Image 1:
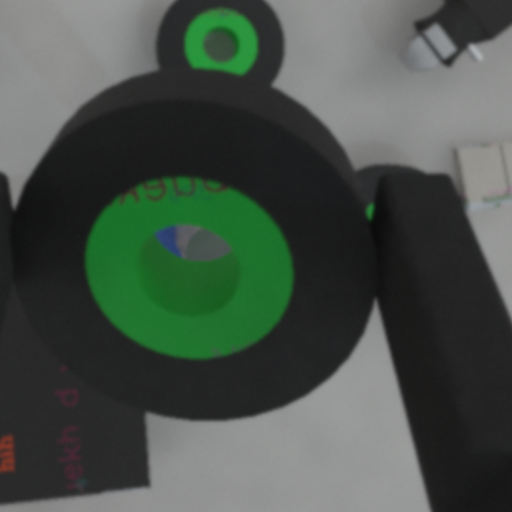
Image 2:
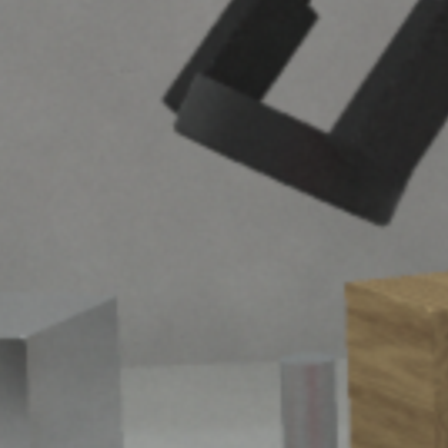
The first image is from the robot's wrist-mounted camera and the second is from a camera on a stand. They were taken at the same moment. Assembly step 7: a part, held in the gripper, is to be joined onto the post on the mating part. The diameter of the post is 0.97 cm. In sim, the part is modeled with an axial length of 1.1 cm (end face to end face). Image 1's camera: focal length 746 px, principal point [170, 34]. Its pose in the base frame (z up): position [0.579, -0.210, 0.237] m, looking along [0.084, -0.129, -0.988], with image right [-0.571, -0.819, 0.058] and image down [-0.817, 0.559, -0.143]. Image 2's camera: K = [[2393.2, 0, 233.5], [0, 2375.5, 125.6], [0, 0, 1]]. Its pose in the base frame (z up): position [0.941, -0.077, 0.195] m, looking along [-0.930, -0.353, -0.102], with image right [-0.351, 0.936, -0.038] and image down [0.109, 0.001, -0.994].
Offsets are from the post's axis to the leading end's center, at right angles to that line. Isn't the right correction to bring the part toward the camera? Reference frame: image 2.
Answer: No

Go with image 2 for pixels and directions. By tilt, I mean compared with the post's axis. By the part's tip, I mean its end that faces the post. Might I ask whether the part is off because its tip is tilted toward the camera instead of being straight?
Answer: Yes

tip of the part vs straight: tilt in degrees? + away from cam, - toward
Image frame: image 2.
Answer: -6°

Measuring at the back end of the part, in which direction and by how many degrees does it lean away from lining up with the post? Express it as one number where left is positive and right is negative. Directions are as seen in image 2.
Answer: -27°
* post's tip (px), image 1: [215, 255]
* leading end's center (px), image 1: [197, 220]
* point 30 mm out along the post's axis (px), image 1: [243, 291]
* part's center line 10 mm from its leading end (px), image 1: [188, 268]
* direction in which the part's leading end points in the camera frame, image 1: [0.13, -0.29, 0.95]
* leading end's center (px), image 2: [278, 179]
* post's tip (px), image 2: [307, 358]
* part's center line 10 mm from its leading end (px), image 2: [303, 125]
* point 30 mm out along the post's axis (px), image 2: [301, 187]
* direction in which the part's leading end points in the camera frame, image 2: [-0.42, 0.91, 0.01]
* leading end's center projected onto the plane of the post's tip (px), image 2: [285, 371]
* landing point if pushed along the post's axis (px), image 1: [178, 199]

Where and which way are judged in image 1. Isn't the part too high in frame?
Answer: Yes

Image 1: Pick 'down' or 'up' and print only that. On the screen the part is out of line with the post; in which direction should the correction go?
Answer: down
